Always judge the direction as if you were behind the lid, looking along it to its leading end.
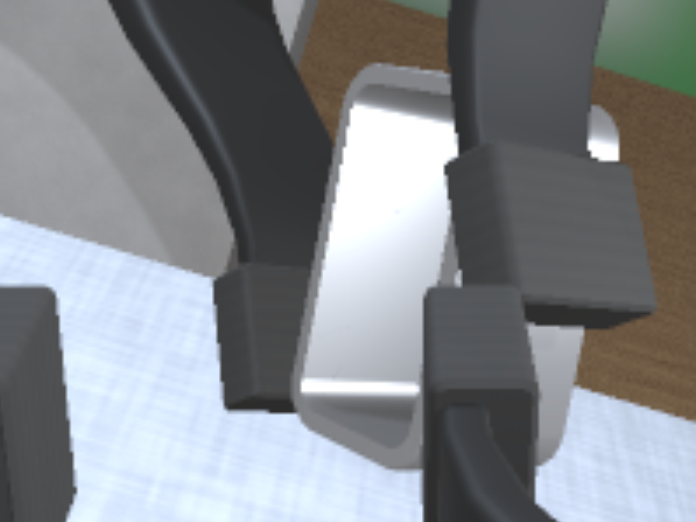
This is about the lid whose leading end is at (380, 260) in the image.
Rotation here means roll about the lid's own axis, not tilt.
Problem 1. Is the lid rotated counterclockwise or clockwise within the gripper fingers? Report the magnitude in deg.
28 degrees counterclockwise
